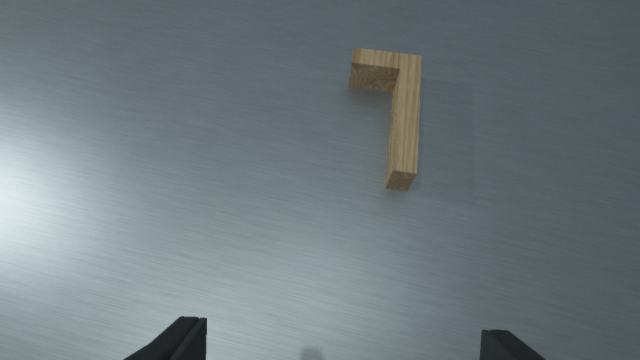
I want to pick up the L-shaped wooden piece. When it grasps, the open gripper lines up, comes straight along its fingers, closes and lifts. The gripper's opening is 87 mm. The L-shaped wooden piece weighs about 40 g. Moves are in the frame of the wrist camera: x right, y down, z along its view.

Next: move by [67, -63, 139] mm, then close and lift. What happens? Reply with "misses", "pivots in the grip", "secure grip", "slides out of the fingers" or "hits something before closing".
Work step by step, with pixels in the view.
Open fingertips: [364, 163] and [491, 168]
Their height above the table: 26 mm
Way in: clear.
The fingers overlap it by 6 mm from their tips.
Width at the pads: 15 mm
Once gripped, the pads press on it head-on.
Weight: about 40 g
Center of mass: [395, 106]
The pads can hold that.
Answer: secure grip
